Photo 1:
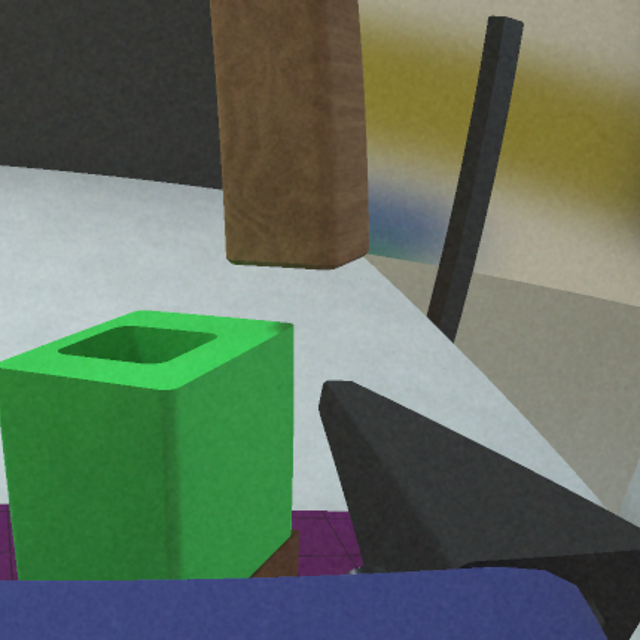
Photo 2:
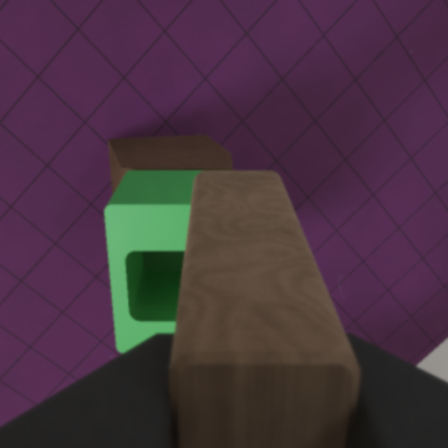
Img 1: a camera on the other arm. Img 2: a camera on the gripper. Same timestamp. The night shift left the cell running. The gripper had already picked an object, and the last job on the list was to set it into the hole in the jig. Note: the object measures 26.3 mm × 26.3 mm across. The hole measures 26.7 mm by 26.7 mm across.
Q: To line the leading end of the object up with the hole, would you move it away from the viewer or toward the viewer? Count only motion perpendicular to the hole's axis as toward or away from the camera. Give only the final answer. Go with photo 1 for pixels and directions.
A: Toward
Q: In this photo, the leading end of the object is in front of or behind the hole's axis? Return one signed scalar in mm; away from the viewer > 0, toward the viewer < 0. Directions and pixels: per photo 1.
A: 15.0
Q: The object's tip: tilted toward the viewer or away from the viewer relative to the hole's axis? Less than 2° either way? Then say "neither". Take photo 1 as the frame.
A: neither
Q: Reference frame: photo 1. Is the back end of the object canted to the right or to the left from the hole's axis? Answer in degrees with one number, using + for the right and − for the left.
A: 0.0
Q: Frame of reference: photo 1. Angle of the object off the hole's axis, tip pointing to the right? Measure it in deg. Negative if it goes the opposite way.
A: 0.0
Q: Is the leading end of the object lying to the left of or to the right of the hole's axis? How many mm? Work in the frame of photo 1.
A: Right, 35.4 mm
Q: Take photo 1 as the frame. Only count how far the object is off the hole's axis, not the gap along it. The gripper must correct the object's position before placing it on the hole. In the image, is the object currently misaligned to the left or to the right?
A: To the right
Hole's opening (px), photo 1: [138, 343]
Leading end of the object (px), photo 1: [299, 259]
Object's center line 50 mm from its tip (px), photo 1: [288, 32]
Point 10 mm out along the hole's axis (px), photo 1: [135, 296]
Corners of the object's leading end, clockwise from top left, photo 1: [227, 264], [272, 249], [367, 255], [331, 270]
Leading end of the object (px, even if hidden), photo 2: [236, 213]
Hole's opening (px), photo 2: [165, 287]
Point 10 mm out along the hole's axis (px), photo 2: [162, 298]
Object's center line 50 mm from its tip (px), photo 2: [243, 272]
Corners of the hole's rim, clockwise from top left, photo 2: [124, 250], [202, 250], [203, 321], [129, 321]
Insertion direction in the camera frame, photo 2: [0.00, -0.50, 0.87]
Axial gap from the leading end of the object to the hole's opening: 14.4 mm
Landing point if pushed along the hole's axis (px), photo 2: [235, 201]
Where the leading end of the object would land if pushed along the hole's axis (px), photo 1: [300, 322]
